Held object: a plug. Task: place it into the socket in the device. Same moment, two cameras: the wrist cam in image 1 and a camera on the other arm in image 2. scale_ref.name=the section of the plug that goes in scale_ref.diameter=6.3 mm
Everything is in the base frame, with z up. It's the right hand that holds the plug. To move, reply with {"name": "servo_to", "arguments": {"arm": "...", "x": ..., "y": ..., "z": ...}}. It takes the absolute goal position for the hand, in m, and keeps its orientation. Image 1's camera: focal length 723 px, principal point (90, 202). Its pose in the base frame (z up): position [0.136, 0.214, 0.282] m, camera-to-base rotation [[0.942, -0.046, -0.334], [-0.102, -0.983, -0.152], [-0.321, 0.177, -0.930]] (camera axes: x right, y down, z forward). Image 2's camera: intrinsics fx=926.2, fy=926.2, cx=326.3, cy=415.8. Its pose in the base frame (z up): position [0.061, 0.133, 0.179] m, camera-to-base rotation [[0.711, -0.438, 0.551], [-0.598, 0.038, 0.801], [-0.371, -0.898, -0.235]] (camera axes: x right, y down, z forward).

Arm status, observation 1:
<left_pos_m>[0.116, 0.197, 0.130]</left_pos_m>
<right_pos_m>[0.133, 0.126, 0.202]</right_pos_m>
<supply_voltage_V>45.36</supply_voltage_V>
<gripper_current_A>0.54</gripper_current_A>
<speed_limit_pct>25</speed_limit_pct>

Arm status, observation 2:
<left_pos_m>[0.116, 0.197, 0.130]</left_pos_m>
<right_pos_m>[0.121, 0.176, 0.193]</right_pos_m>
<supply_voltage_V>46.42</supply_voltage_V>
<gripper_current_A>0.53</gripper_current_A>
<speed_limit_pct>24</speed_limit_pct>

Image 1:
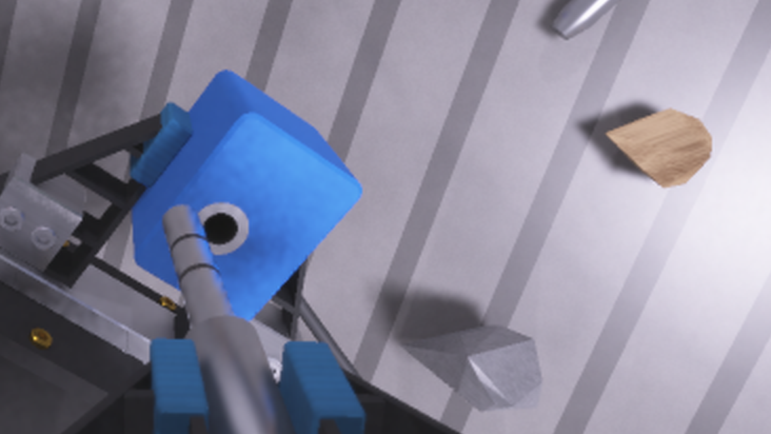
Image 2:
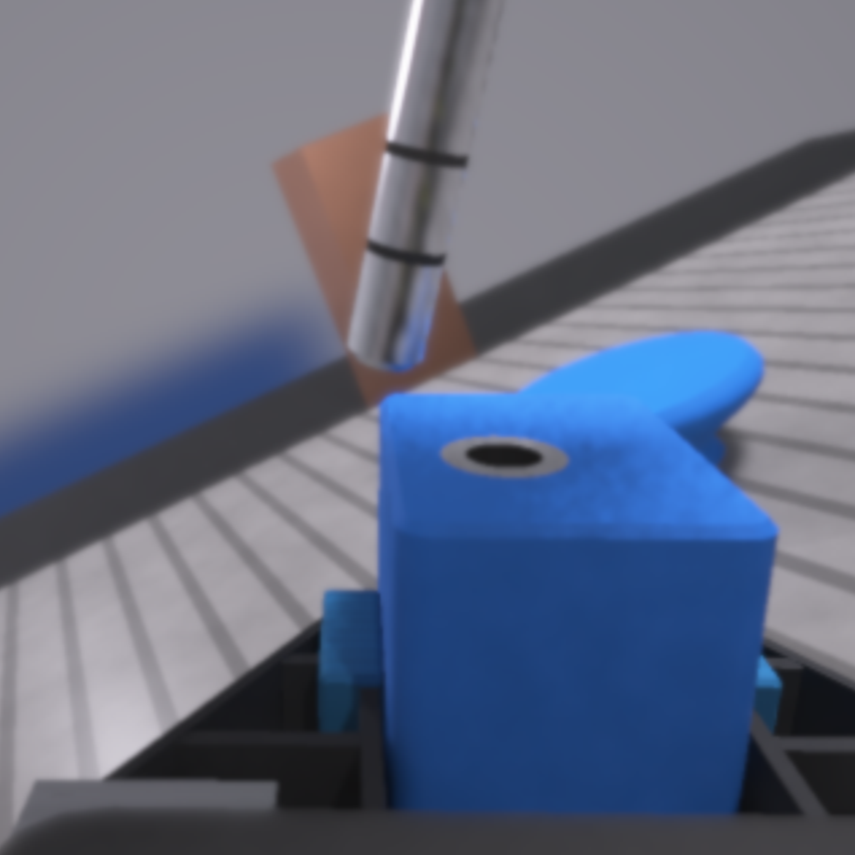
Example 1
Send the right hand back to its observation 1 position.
{"name": "servo_to", "arguments": {"arm": "right", "x": 0.133, "y": 0.126, "z": 0.202}}

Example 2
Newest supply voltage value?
46.42 V
